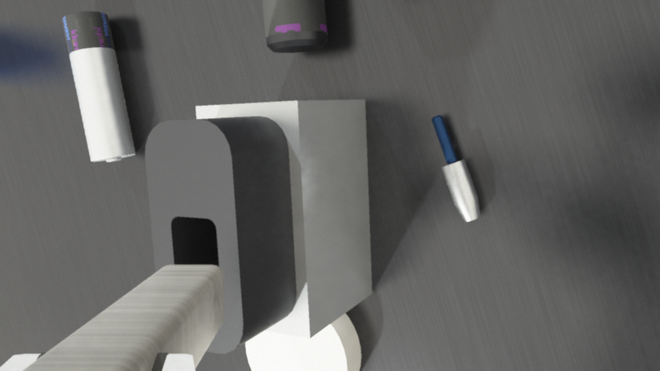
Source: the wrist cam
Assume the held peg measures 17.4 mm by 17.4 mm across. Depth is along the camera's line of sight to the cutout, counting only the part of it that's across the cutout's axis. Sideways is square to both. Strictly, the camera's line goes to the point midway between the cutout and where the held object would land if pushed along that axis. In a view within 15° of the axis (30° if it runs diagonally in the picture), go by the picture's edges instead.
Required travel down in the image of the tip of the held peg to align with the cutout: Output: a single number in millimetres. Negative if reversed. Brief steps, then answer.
Tip at [191, 296], cutout at [194, 246]
Gap along the axis ≈ 14.5 mm
Pushed straight in, it lands at [226, 281]
Its miss has a component of 43.6 px down in the image
Scale that way ≈ 3.4 px/mm
Offset = 43.6 / 3.4 = 12.8 mm
So: -12.8
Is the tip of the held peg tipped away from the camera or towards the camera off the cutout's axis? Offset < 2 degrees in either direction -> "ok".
Away
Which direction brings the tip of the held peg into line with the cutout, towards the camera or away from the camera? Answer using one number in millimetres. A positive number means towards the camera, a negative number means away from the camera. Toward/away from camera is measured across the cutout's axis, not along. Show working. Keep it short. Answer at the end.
Tip at [191, 296], cutout at [194, 246]
Gap along the axis ≈ 14.5 mm
Pushed straight in, it lands at [226, 281]
Its miss has a component of 17.6 px towards the camera
Scale that way ≈ 2.51 px/mm
Offset = 17.6 / 2.51 = 7.0 mm
So: -7.0
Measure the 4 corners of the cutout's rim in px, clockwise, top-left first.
[170, 215], [215, 219], [220, 279], [174, 272]
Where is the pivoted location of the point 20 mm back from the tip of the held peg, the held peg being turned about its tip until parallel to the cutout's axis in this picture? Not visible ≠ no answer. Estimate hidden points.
[133, 322]
